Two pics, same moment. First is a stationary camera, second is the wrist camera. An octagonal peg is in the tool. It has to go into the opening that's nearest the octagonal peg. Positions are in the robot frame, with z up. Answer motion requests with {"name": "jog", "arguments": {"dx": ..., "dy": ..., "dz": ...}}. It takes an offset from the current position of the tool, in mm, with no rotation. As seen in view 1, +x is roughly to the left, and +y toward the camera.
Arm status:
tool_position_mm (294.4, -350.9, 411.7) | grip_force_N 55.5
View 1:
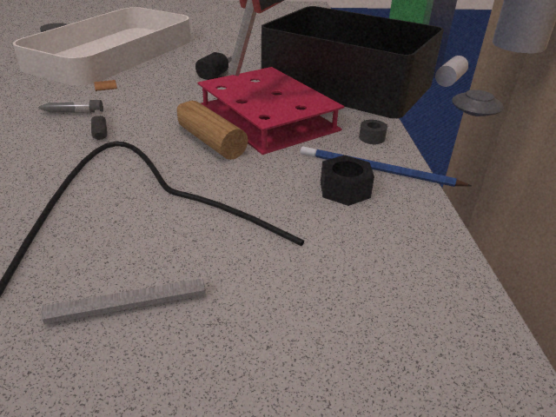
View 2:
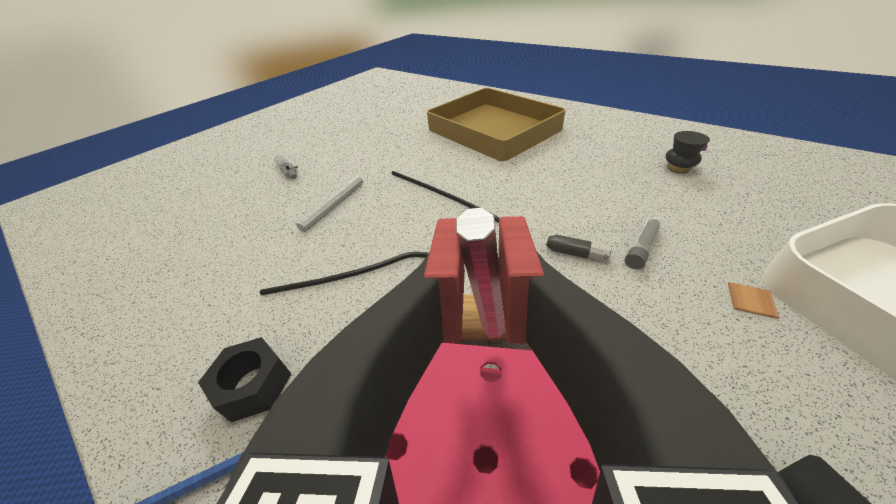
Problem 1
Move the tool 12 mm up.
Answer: {"name": "jog", "arguments": {"dx": 0.0, "dy": 0.0, "dz": 12.0}}
